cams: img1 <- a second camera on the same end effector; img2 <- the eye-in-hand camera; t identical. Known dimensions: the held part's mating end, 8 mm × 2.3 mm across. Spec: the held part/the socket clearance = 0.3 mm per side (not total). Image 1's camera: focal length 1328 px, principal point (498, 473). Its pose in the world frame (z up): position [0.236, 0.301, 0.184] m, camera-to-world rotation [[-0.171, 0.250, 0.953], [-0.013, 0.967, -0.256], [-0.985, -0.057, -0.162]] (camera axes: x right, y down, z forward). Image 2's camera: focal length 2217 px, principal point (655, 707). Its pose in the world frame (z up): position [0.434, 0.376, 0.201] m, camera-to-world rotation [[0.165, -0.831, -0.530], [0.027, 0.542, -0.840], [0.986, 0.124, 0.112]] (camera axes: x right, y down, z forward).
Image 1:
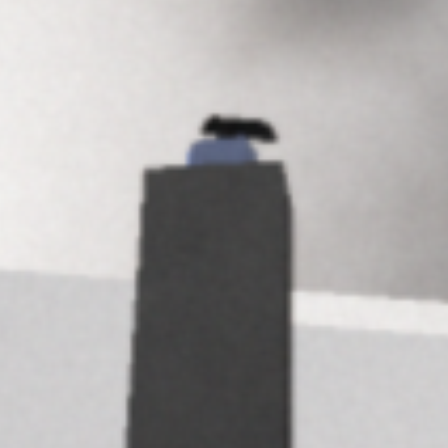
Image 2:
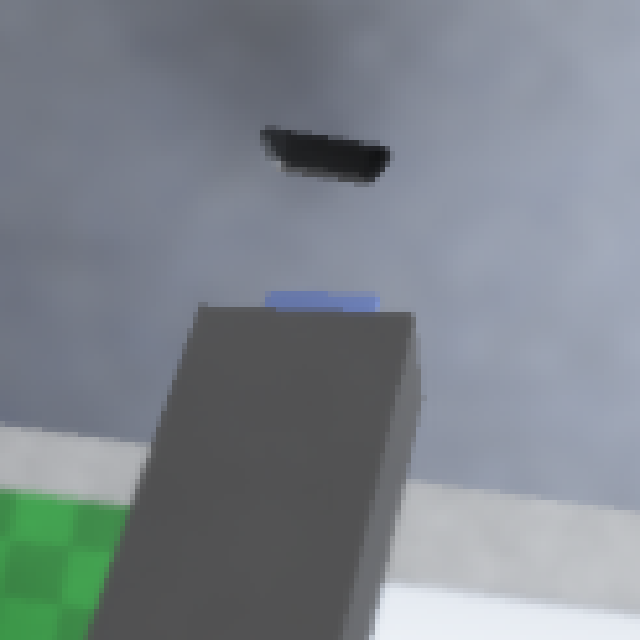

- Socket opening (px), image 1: (239, 129)
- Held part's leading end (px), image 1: (220, 146)
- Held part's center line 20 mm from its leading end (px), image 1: (216, 296)
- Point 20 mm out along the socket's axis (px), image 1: (227, 259)
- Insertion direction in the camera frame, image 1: [-0.04, -0.85, 0.53]
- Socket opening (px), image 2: (325, 157)
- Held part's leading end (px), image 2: (325, 305)
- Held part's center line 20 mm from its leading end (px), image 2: (275, 489)
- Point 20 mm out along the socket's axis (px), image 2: (288, 344)
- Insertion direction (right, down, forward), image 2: [0.02, -0.77, 0.64]
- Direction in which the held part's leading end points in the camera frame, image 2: [0.06, -0.72, 0.70]
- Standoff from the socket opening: 0.0090 m
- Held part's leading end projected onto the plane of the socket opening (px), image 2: (340, 225)
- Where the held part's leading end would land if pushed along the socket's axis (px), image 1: (226, 89)
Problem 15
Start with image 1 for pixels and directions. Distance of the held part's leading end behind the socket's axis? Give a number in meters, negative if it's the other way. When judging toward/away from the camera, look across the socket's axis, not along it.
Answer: -0.0057
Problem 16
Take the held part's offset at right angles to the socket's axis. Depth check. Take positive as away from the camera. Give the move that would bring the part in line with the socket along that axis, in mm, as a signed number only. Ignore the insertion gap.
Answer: +5.7
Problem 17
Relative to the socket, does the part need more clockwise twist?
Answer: Yes.
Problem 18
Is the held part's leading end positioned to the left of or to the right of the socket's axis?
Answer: Left
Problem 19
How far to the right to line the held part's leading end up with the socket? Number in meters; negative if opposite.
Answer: +0.0018
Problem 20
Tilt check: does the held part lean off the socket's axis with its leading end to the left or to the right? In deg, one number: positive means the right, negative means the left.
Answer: -3
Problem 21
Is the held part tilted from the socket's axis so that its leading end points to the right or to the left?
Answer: Left
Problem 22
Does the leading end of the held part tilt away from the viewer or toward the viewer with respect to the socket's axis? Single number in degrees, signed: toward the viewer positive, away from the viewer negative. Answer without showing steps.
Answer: +4
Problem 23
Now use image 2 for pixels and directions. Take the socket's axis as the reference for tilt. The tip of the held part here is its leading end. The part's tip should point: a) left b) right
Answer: a
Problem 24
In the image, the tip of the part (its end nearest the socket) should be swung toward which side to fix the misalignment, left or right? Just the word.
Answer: left
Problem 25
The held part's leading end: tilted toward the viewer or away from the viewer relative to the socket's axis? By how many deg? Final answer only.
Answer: 4° away
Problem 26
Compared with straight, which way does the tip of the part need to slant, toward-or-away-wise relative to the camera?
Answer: Toward the camera
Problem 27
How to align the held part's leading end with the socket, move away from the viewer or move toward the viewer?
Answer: Toward
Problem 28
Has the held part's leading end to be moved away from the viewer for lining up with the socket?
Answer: No
